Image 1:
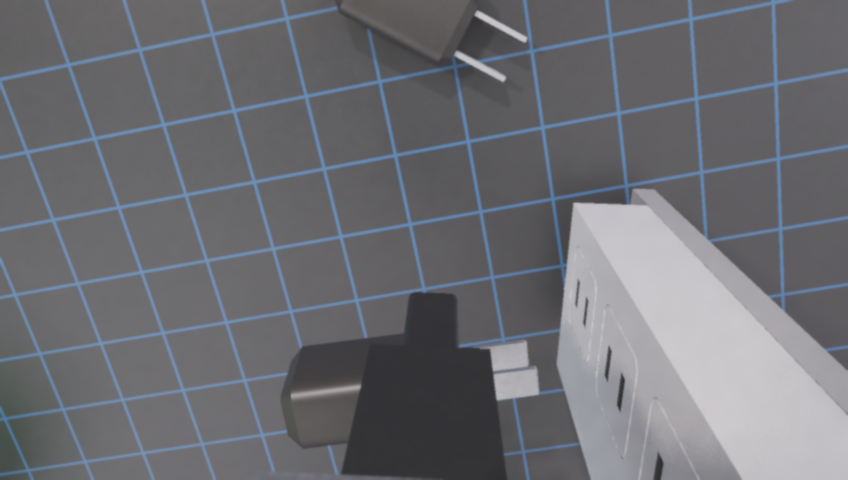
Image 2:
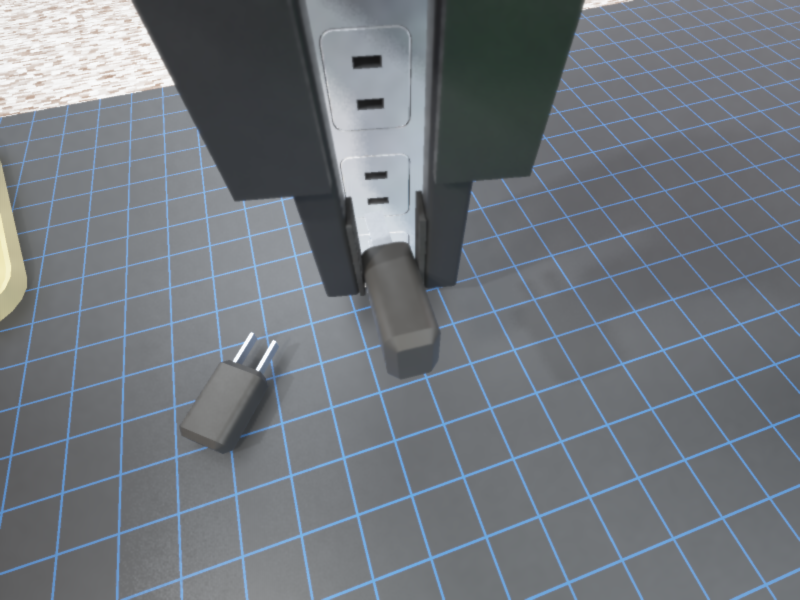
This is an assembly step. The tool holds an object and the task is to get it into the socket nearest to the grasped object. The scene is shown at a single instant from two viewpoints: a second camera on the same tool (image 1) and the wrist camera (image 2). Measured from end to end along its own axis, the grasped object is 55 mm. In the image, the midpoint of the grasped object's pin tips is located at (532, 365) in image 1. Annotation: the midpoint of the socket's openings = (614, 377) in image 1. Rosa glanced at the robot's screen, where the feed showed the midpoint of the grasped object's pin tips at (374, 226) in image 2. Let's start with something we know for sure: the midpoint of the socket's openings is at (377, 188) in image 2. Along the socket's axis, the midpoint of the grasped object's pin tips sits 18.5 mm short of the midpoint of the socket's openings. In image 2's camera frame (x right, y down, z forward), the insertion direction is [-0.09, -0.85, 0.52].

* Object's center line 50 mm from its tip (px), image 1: (312, 394)
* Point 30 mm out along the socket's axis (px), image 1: (480, 371)
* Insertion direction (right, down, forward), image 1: [1.00, 0.04, -0.03]
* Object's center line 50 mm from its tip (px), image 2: (410, 347)
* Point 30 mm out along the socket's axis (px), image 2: (382, 251)
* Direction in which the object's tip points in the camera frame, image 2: [-0.24, -0.79, 0.56]
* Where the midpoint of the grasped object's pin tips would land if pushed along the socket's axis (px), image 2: (371, 189)
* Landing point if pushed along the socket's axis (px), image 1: (615, 369)
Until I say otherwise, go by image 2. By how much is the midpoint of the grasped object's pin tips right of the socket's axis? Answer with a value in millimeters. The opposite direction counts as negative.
-2
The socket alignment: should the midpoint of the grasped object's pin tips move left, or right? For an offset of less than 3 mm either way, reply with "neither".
neither
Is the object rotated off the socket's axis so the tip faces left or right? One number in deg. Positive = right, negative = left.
-8.8
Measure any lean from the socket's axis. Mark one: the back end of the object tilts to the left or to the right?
right
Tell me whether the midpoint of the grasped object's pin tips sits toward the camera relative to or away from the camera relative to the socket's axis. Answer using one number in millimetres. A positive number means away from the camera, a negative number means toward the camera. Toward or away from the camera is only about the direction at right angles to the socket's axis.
0
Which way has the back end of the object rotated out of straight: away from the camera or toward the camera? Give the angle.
Toward the camera, 4.0°
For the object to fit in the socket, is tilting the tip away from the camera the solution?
No
